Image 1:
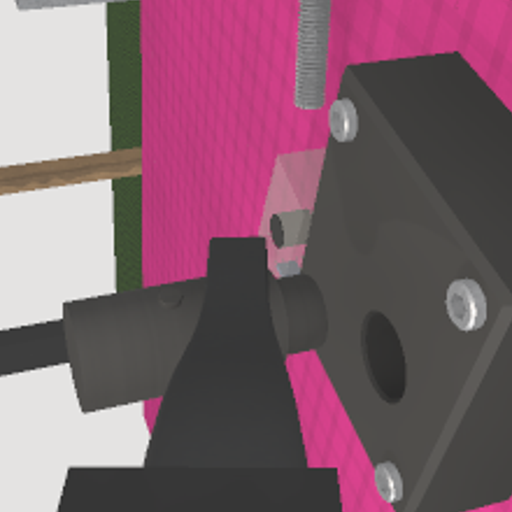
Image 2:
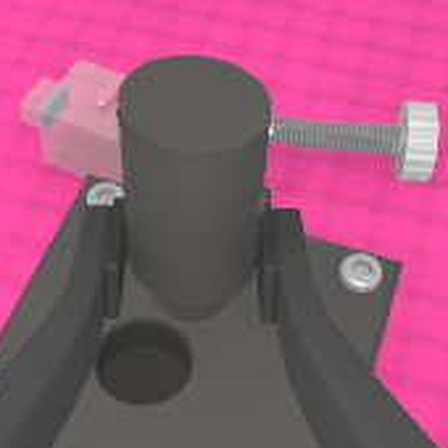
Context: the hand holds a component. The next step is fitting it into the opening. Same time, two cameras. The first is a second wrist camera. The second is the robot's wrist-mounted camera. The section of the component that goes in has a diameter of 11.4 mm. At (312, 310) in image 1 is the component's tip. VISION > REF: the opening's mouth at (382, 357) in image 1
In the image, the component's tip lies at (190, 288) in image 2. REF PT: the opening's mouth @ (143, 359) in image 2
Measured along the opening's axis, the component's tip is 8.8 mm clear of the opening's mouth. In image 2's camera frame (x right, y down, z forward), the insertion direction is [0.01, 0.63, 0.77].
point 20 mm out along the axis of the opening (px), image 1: (256, 384)
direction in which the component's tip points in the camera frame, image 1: [0.95, -0.18, 0.25]
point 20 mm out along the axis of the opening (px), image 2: (139, 276)
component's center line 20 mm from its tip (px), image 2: (192, 193)
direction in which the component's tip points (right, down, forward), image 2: [0.01, 0.63, 0.78]
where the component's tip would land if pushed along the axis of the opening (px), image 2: (189, 322)
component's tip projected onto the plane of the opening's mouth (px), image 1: (365, 300)
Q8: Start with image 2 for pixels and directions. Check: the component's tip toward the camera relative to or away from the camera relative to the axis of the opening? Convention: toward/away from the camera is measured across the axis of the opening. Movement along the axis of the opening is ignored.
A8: away
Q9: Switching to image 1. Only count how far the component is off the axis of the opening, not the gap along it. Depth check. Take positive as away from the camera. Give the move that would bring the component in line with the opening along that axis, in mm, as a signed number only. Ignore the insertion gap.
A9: -1.4
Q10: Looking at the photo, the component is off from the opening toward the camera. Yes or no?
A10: No
